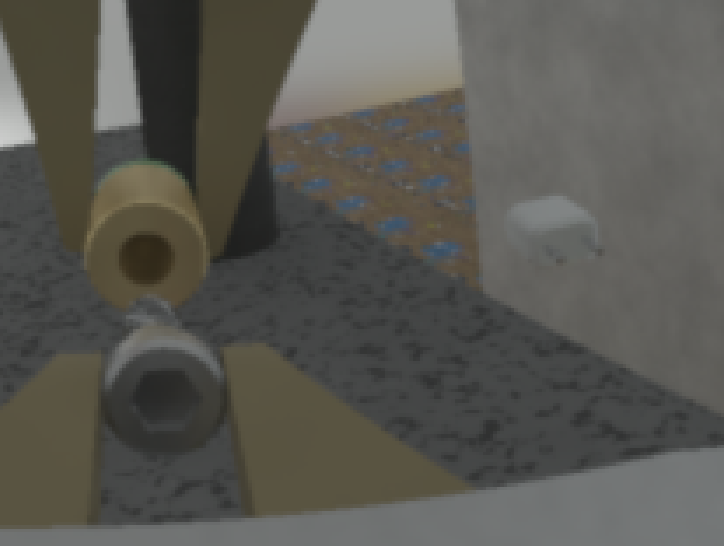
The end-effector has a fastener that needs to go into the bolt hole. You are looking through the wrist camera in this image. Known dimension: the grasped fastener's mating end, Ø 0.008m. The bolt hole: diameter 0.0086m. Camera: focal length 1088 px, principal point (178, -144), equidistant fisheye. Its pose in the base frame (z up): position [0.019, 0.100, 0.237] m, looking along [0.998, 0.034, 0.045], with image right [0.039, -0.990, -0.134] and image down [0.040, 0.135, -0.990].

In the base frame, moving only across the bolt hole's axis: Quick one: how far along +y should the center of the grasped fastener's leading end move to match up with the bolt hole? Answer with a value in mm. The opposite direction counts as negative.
-0.4
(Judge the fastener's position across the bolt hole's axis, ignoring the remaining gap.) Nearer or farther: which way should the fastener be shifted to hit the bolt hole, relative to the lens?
Nearer
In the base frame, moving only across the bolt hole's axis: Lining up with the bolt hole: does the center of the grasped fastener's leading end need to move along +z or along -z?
+z
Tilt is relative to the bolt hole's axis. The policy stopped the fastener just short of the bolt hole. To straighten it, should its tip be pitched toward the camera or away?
Its tip should be pitched toward the camera.
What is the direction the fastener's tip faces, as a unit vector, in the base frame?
[0.97, 0.12, -0.21]
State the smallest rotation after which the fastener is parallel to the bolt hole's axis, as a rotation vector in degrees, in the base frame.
[1, -9, -2]
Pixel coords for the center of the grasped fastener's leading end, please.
(151, 321)
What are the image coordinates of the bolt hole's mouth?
(146, 258)
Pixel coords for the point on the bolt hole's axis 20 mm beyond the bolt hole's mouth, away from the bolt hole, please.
(148, 297)
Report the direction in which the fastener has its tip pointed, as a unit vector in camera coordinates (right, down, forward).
[-0.05, 0.26, 0.96]
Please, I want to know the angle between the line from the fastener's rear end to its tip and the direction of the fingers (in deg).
15
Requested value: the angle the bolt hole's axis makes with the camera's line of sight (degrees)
15
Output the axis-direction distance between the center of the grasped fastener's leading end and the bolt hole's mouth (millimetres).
13.7
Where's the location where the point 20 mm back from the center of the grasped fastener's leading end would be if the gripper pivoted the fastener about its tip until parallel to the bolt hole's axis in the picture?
(154, 372)
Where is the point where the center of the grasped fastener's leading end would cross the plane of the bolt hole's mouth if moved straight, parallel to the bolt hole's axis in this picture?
(149, 293)
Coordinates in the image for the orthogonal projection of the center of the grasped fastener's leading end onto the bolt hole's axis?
(148, 284)
